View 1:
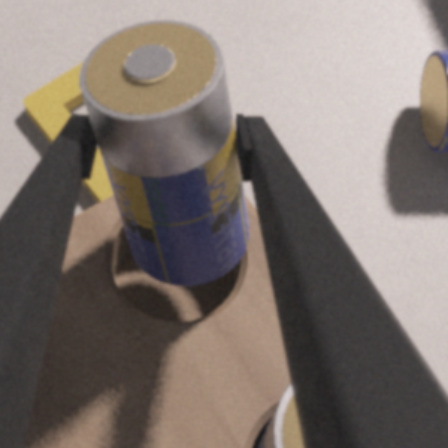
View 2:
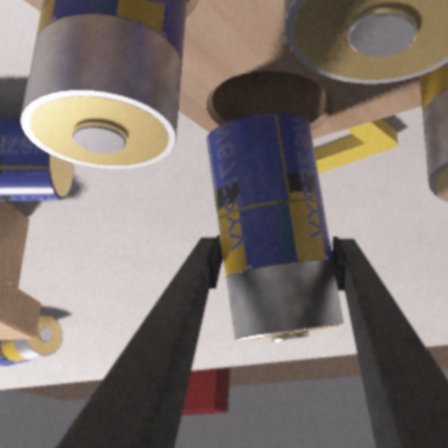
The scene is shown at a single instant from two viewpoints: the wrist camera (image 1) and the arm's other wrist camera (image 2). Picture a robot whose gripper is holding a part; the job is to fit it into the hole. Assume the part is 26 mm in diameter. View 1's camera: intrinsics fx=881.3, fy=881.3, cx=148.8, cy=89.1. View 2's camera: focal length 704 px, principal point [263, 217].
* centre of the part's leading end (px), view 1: [189, 235]
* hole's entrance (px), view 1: [176, 255]
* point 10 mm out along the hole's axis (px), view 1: [176, 237]
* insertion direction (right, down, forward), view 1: [0.01, 0.54, 0.84]
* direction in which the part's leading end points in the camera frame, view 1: [0.17, 0.71, 0.68]
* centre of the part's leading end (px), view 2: [257, 131]
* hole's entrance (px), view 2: [269, 108]
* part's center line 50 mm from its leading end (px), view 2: [289, 333]
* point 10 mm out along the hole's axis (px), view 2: [268, 143]
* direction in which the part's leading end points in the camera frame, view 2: [-0.15, -0.97, 0.19]
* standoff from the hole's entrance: 5.0 mm
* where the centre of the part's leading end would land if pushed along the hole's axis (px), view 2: [258, 113]
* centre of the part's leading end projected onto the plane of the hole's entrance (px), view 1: [188, 244]
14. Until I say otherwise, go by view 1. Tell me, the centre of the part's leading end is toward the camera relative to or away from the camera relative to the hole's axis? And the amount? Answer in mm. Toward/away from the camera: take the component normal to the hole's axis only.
away, 2.8 mm
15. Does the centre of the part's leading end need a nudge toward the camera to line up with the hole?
yes
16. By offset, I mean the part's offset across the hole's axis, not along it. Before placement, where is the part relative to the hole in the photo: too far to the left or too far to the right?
It's too far to the right.
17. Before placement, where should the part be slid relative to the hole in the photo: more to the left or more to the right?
It should be slid more to the left.
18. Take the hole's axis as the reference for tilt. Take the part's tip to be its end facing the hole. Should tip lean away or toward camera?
away
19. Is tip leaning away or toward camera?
toward
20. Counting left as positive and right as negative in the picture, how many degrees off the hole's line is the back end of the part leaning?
10°
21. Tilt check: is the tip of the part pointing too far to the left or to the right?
right
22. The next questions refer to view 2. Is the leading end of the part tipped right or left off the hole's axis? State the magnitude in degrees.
left, 10°
